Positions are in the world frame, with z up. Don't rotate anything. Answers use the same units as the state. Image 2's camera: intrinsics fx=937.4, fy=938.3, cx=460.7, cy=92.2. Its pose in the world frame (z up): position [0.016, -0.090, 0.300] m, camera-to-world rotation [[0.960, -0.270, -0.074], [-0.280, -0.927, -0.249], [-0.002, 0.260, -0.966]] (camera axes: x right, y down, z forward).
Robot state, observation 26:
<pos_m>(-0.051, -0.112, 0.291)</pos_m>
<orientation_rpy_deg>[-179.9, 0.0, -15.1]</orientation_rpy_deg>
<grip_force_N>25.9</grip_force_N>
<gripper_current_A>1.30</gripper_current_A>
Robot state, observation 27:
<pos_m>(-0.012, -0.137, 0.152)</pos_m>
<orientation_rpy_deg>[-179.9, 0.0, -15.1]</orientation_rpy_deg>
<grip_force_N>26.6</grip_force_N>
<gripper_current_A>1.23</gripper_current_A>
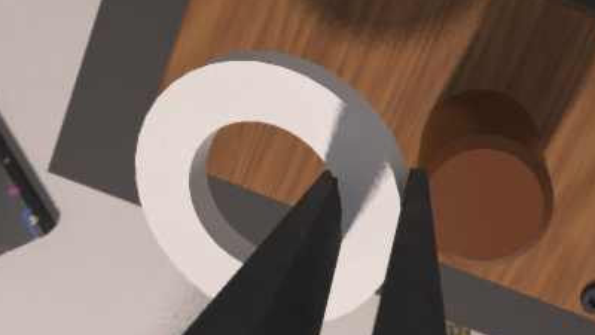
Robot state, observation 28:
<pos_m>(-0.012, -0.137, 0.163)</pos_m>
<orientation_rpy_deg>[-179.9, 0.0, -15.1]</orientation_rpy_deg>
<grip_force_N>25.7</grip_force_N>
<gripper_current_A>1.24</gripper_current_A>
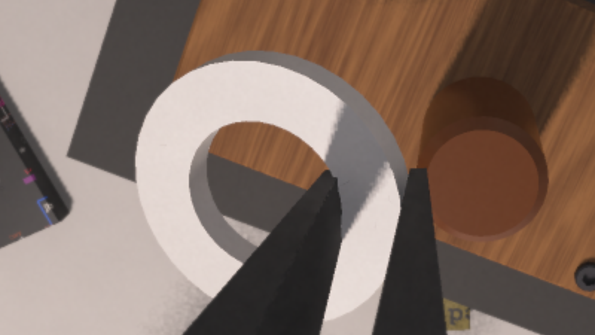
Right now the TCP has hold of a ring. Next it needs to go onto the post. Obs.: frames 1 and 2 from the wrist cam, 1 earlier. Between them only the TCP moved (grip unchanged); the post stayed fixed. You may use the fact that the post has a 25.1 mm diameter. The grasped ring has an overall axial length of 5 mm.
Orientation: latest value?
[-179.9, 0.0, -15.1]
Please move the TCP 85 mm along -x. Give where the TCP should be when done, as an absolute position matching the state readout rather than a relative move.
(-0.097, -0.137, 0.163)
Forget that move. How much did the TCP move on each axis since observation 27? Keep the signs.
(0.000, 0.000, 0.011)
